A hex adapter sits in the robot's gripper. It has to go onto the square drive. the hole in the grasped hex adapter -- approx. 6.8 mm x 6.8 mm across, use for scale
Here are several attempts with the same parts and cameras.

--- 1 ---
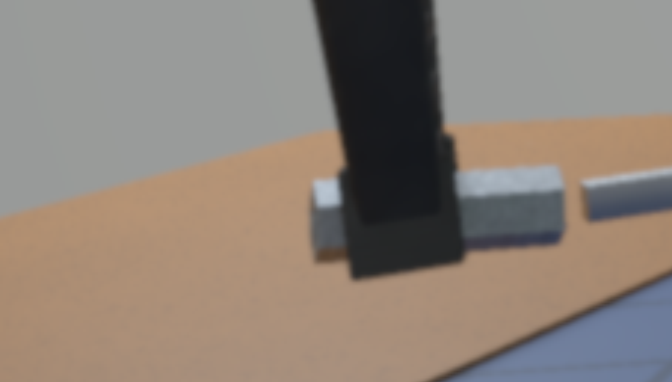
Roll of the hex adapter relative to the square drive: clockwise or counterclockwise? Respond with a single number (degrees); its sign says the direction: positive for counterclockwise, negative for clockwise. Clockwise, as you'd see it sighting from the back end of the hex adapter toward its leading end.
30.1

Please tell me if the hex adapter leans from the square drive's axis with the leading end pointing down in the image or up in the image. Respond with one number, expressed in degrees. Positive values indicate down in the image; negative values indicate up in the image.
4.4

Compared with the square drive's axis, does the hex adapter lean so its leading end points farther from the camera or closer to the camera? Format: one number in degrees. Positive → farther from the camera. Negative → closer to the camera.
1.4
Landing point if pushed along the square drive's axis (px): [584, 201]

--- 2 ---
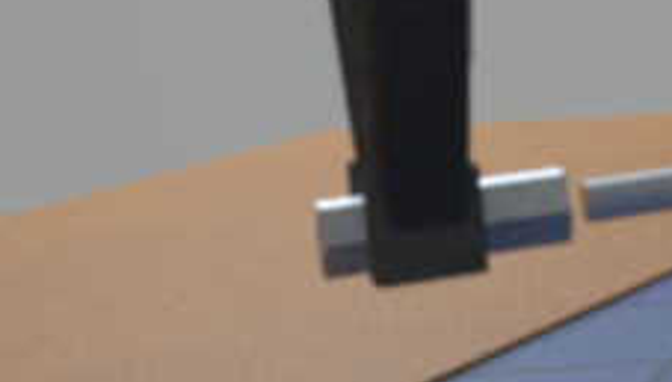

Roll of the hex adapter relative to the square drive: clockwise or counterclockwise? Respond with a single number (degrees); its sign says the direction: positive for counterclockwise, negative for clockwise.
0.0

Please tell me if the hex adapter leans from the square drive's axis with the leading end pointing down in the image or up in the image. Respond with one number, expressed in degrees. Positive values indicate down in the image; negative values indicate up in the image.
0.0

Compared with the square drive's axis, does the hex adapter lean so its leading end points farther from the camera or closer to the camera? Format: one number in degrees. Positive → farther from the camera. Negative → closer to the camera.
0.0
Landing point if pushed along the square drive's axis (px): [584, 202]

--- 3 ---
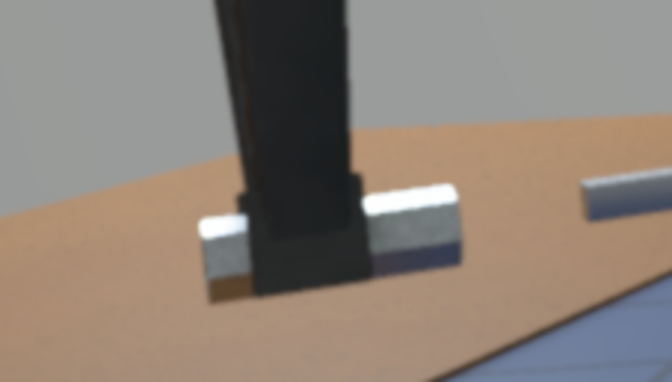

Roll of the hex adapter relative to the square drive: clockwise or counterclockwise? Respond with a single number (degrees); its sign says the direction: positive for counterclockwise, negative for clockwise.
-12.6

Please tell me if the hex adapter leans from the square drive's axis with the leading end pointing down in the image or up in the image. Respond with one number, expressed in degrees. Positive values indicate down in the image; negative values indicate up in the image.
0.0

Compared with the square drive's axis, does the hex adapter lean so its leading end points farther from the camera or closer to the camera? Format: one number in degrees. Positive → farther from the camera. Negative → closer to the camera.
0.0
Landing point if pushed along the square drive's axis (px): [584, 206]

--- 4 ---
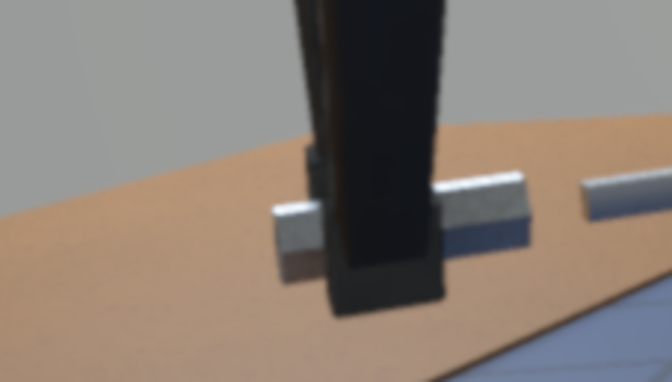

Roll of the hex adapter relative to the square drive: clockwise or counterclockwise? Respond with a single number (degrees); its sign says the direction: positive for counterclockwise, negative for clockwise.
0.0

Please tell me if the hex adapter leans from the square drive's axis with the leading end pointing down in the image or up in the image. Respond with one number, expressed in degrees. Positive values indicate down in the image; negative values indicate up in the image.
0.0

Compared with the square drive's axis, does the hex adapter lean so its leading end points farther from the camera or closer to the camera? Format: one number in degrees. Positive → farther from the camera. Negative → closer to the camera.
0.3
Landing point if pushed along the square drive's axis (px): [584, 201]

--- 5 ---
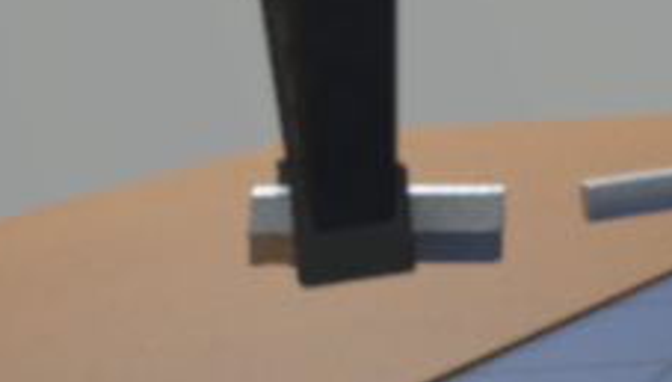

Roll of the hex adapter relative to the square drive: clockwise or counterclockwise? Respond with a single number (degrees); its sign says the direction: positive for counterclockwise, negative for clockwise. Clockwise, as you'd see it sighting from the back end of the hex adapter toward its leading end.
0.0

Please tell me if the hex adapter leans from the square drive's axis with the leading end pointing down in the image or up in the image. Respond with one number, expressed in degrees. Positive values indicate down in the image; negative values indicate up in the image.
8.1

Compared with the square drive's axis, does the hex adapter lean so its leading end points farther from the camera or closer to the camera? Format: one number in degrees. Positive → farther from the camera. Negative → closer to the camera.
-9.8
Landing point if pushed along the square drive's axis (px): [587, 211]

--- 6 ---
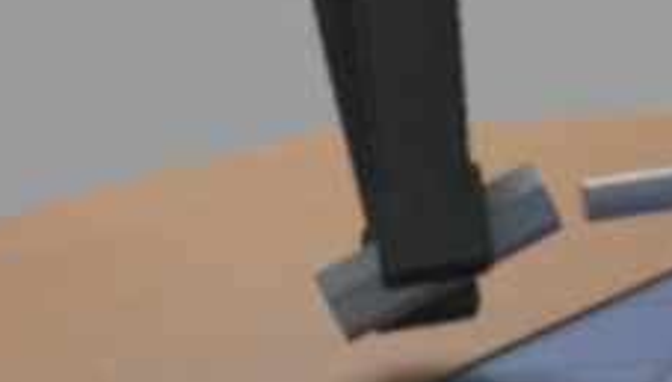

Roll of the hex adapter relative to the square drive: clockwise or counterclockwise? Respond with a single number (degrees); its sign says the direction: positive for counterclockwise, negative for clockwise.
27.6

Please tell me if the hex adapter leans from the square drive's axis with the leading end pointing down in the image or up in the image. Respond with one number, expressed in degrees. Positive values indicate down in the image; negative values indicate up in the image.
-20.4

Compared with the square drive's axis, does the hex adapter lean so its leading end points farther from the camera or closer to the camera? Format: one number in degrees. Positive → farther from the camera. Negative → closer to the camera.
-5.7
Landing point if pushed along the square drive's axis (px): [572, 190]

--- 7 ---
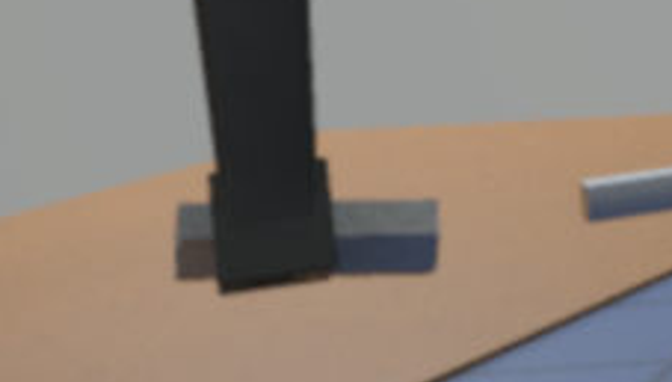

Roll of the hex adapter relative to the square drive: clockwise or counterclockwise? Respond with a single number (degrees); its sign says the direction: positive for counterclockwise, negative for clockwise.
12.6

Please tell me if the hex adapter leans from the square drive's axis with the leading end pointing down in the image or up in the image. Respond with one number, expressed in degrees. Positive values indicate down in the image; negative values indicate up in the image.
7.5
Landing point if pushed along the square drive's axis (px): [589, 213]

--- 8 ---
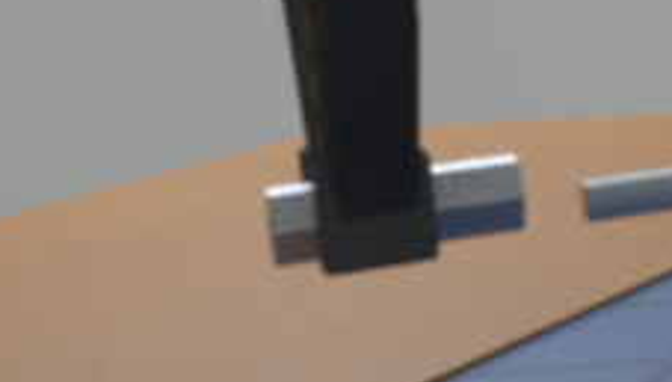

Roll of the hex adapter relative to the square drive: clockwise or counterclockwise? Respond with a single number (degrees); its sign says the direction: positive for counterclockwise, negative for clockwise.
-0.2

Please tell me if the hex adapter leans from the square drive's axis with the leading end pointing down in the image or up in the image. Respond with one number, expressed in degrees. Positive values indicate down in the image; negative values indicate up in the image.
0.0

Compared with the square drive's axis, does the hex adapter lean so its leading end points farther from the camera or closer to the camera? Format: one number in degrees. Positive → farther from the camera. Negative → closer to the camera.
0.0
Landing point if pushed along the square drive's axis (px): [582, 183]
